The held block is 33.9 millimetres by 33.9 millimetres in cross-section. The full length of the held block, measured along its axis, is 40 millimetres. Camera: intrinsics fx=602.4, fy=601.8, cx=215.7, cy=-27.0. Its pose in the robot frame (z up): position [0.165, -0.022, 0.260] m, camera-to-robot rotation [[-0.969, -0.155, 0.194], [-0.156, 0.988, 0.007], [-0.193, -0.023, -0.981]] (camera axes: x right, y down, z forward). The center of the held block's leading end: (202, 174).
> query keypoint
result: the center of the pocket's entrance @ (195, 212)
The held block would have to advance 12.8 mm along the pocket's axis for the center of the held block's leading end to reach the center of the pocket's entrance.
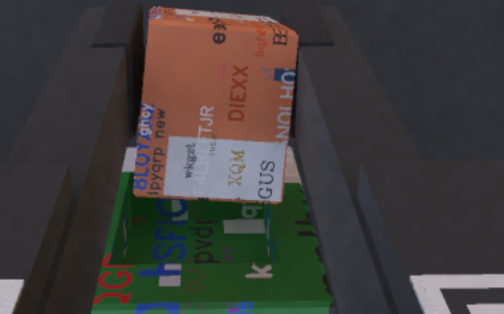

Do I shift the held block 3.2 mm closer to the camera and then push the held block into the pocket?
Not yet. That move goes the wrong way. Tilt the held block's rear end 6 degrees left and 11 degrees closer to the camera, pivoting on its leading end. Turn it 5 degrees clockwise, as seen from its rear end. Move the held block 3.2 mm farther from the camera. Then push it straight in.
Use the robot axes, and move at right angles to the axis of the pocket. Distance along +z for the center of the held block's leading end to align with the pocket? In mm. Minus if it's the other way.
-2.6
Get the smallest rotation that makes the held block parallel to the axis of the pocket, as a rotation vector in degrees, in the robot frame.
[-12, -1, 3]
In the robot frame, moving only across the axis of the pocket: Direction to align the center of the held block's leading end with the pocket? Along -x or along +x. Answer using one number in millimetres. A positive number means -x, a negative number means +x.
-2.4
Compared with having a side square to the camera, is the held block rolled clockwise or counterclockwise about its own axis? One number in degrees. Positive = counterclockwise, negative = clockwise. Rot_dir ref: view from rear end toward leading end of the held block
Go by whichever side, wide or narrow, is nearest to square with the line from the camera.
+7
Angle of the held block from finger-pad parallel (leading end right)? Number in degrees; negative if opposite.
-6
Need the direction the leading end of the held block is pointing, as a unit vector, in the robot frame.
[-0.06, 1.00, -0.03]
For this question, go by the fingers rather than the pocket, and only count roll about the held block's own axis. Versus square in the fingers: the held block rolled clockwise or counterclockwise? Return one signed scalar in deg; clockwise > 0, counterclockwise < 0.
-5
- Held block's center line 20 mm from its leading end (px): (209, 96)
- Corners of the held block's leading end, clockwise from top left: (140, 150), (253, 157), (276, 203), (137, 196)
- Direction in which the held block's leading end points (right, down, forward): [-0.10, 1.00, 0.02]
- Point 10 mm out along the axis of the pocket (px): (195, 177)
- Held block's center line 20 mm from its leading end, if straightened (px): (201, 101)
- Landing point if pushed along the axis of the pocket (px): (202, 219)
